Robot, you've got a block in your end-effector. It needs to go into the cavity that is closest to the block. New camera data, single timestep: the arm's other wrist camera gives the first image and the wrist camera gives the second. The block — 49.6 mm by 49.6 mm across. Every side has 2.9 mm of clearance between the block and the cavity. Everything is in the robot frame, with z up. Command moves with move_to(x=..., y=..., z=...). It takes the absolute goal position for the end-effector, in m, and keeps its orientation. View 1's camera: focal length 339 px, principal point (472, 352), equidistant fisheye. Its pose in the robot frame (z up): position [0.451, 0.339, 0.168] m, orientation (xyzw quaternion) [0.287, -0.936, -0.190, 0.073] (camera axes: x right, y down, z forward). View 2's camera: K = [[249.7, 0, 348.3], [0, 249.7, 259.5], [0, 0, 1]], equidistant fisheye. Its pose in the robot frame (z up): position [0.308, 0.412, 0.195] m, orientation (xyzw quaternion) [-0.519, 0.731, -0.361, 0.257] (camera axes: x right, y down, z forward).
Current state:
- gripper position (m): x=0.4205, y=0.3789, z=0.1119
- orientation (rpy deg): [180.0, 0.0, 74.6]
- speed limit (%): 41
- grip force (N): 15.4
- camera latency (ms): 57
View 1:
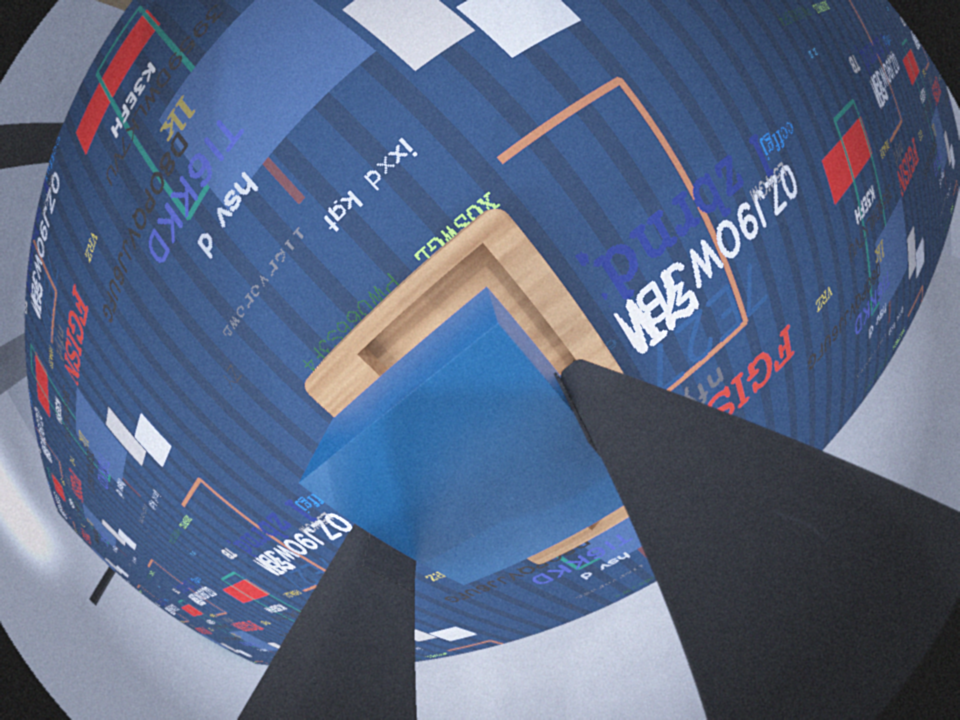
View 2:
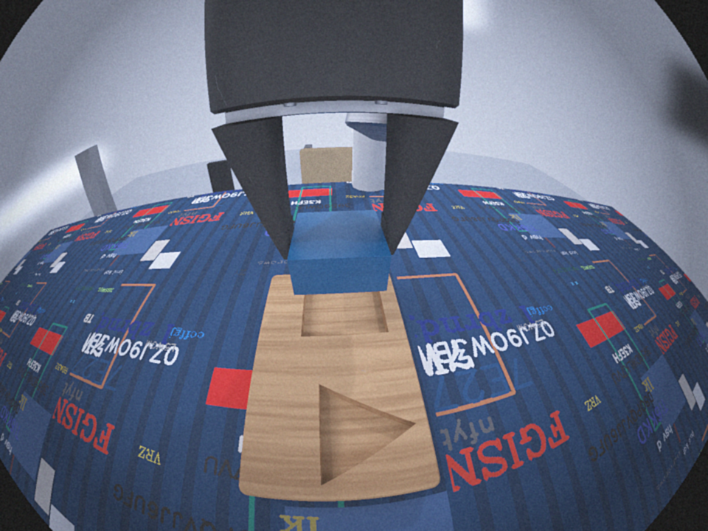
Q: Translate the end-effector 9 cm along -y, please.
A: move_to(x=0.4205, y=0.2889, z=0.1119)
